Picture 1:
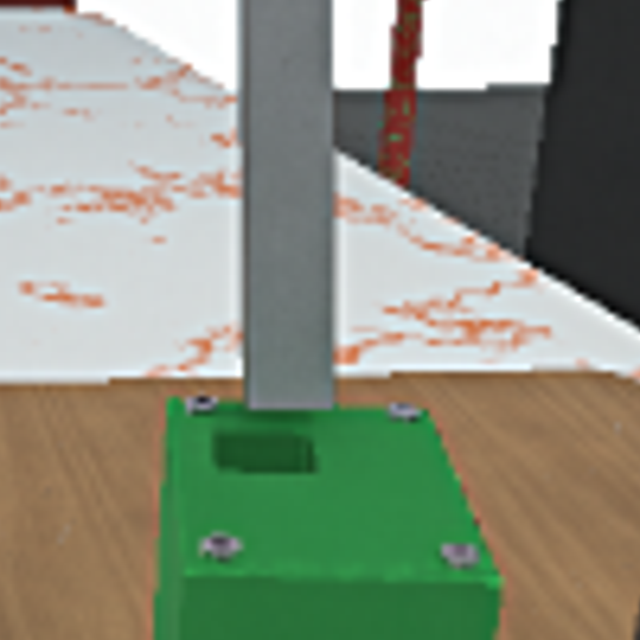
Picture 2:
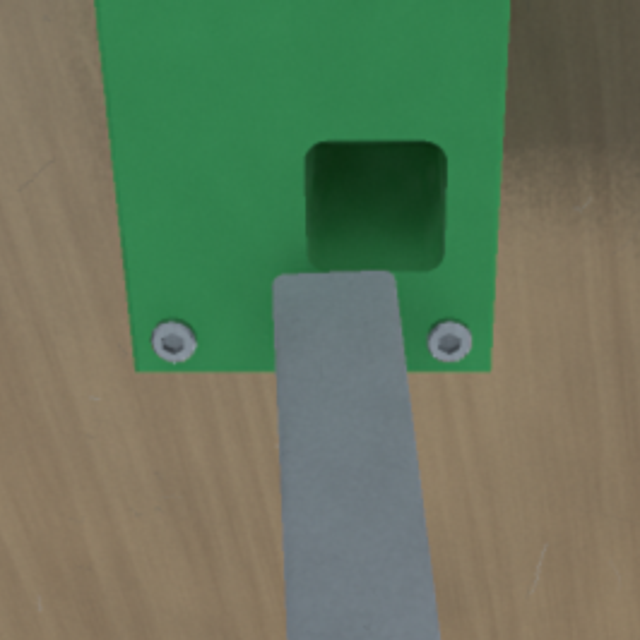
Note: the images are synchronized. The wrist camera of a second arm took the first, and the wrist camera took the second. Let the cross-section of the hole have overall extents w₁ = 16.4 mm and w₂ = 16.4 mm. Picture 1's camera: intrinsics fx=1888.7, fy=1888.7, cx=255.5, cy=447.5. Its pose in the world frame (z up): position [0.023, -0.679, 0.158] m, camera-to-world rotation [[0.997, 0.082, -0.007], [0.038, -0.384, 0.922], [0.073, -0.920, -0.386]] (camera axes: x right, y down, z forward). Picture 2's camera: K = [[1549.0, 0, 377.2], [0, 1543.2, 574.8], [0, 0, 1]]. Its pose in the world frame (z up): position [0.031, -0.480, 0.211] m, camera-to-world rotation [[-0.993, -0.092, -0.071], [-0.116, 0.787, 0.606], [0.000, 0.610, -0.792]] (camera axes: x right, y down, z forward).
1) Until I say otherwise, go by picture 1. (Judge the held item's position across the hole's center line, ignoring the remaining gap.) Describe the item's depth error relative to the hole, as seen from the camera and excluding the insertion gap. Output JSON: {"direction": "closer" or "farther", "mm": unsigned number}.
{"direction": "farther", "mm": 13}
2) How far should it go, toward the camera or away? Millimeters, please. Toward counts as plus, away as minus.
+13 mm
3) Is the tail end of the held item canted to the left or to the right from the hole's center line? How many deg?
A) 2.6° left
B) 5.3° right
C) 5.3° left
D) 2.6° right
C
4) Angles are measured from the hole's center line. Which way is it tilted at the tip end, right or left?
right
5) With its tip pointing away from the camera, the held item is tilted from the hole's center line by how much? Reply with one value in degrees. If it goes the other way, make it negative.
-10.4
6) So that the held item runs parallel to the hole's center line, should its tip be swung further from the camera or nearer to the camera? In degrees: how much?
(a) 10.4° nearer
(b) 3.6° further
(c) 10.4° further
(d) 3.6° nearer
c
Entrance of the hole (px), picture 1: x=263, y=452
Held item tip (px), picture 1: x=288, y=401
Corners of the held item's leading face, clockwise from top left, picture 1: x=241, y=394, x=327, y=392, x=337, y=408, x=248, y=411
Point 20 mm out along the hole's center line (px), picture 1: x=272, y=332
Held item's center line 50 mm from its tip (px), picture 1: x=285, y=90
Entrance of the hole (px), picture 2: x=375, y=208
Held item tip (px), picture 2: x=334, y=321
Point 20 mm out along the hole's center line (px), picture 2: x=375, y=287
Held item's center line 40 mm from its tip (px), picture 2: x=355, y=569
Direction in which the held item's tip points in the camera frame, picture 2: [-0.07, -0.75, 0.66]
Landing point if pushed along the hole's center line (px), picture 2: x=335, y=306
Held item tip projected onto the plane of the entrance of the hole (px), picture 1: x=286, y=422
